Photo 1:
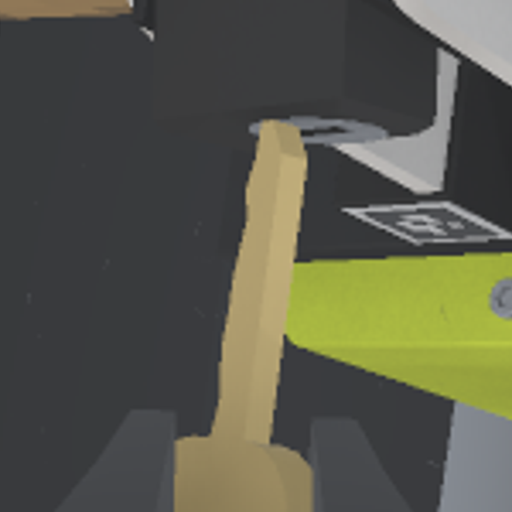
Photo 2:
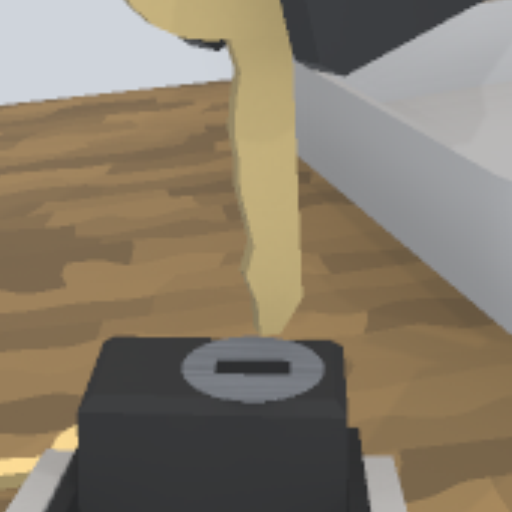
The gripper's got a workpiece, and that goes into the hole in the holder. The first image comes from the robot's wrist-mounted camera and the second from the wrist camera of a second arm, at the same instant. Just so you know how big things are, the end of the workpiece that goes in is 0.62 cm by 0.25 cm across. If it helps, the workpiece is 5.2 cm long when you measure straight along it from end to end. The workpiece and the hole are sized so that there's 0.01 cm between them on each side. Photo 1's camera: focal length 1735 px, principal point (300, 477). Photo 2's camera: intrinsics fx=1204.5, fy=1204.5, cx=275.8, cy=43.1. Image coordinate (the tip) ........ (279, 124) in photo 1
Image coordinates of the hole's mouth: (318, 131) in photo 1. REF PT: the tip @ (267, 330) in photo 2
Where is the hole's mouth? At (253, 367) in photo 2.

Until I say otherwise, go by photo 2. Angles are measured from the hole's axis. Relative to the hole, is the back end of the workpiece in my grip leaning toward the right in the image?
No

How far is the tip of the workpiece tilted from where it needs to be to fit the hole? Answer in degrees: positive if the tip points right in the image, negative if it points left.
+3°

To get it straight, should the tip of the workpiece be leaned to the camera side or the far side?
Lean it 5° to the far side.

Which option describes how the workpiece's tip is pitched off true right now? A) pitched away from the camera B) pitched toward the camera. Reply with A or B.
B
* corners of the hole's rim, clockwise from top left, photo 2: (216, 359), (291, 360), (290, 375), (214, 374)
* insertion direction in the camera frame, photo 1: [0.04, -1.00, -0.02]
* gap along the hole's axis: 1 mm
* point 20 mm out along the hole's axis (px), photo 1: (309, 360)
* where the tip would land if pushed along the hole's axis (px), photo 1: (280, 118)
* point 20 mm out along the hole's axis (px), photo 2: (255, 141)
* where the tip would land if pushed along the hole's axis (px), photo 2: (266, 335)

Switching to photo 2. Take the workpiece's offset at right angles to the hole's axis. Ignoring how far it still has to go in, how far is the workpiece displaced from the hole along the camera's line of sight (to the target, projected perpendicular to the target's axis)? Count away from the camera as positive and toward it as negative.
+6 mm

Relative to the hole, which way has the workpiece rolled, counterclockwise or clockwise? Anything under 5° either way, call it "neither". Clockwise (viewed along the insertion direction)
counterclockwise

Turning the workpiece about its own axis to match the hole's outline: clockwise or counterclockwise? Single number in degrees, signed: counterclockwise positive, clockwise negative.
-17
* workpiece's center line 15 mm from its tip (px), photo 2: (259, 167)

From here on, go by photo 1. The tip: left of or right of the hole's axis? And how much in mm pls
left, 3 mm
